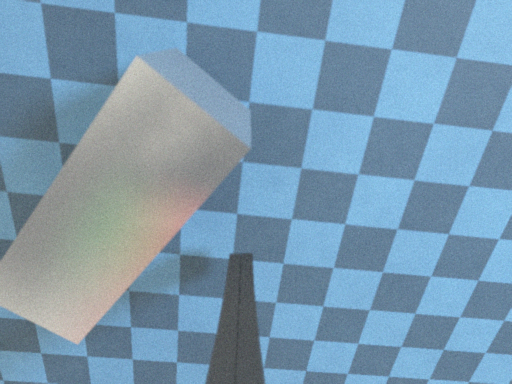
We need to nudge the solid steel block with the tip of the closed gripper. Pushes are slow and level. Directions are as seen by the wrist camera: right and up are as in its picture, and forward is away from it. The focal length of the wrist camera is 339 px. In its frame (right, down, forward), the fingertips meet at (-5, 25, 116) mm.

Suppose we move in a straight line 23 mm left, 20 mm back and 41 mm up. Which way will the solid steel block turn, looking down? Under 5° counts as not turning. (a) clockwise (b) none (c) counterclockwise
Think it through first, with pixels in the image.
The push goes from (241, 264) to (157, 134).
In the image, it goes mostly up.
The center of mass is at (127, 193). Projected to the push's height, it's at (134, 185).
The push's line passes right of the center of mass.
Pushing up, right of the center of mass, turns it counterclockwise.
Answer: c
